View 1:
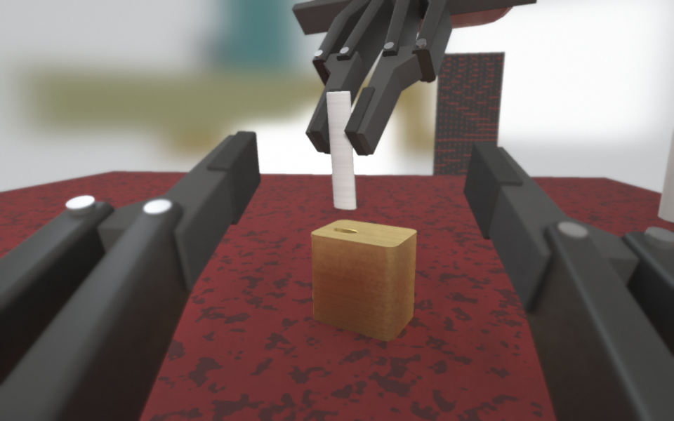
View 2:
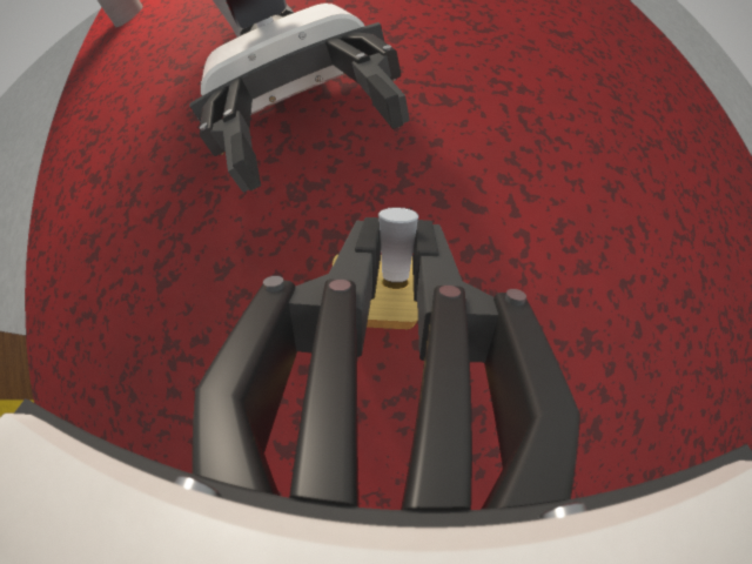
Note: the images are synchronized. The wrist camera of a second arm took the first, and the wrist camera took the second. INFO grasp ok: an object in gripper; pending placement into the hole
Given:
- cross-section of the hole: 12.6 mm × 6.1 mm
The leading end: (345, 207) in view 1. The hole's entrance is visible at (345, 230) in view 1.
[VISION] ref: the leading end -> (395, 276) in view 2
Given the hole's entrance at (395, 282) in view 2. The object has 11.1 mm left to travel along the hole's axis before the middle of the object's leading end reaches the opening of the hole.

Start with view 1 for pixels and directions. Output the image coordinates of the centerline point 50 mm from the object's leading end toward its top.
(338, 97)
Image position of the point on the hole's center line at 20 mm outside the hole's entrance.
(345, 189)
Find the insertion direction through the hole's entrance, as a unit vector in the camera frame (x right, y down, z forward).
[0.01, 0.97, 0.23]
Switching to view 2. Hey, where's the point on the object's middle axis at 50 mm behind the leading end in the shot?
(398, 218)
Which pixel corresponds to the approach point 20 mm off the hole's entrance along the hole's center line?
(395, 271)
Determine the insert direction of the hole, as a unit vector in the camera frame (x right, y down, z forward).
[0.04, 0.22, 0.97]
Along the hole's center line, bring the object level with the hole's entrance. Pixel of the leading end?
(395, 282)
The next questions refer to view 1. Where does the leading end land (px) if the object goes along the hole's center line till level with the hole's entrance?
(345, 230)
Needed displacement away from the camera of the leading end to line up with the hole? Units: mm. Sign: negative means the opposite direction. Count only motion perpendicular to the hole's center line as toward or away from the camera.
0
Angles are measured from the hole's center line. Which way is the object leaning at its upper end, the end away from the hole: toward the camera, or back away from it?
Toward the camera
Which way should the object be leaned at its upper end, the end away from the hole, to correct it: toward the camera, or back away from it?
Back away from it
